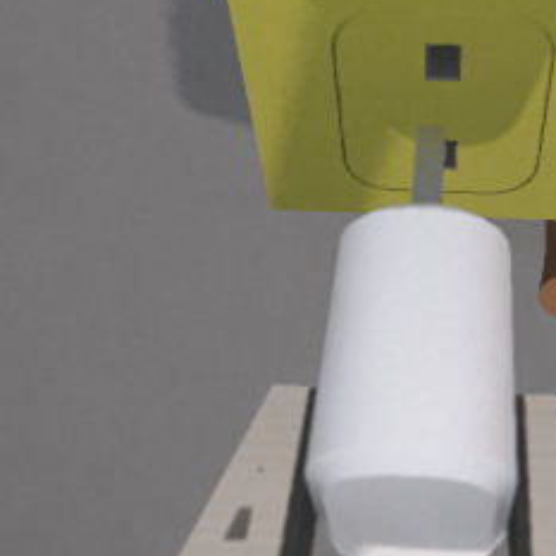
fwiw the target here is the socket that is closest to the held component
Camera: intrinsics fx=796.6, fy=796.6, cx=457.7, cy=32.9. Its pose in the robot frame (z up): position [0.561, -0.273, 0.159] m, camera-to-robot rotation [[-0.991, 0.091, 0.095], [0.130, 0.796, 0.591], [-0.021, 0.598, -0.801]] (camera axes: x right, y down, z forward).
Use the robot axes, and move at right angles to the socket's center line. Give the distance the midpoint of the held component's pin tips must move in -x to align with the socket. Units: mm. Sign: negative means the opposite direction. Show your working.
Move right ≈ 1.1 mm, along [-0.98, 0.19, 0.00]
Move away from the camera ≈ -1.6 mm, along [0.19, 0.98, -0.07]
x: 1.1 × -0.98 + -1.6 × 0.19 = -1.4 mm
Final answer: 1.4
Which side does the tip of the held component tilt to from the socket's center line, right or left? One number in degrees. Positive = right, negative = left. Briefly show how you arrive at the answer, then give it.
Tip at (431, 182)
30 mm back along its center line: (419, 377)
If it were straight, that would be at (419, 373)
The difference has a component of 0.5 px right
At about 7.94 px/mm, that's 0.5 / 7.94 = 0.1 mm
Its back end leans asin(0.1 / 30) = 0° that way
Final answer: 0
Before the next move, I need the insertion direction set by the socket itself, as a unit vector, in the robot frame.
[-0.01, -0.07, -1.00]
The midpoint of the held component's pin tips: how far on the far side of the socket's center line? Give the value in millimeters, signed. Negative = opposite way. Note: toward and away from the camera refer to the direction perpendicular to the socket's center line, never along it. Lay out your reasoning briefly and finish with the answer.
Tip at (431, 182), socket at (442, 111)
Gap along the axis ≈ 13.6 mm
Pushed straight in, it lands at (435, 117)
Its miss has a component of 6.6 px away from the camera
Scale that way ≈ 4.14 px/mm
Offset = 6.6 / 4.14 = 1.6 mm
Final answer: 1.6
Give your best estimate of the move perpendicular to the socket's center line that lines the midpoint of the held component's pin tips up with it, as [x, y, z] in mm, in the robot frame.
[-1.4, -1.4, 0.1]
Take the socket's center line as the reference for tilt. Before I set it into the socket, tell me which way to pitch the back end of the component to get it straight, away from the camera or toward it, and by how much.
Toward the camera by 2°
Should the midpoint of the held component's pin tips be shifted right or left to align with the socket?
right
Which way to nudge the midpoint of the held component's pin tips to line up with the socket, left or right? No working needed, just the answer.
right
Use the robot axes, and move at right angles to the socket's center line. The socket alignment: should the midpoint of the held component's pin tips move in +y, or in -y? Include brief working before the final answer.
Move right ≈ 1.1 mm, along [-0.98, 0.19, 0.00]
Move away from the camera ≈ -1.6 mm, along [0.19, 0.98, -0.07]
y: 1.1 × 0.19 + -1.6 × 0.98 = -1.4 mm
Final answer: -y
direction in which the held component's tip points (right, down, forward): [0.02, -0.69, 0.73]
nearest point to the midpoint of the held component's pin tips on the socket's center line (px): (438, 176)
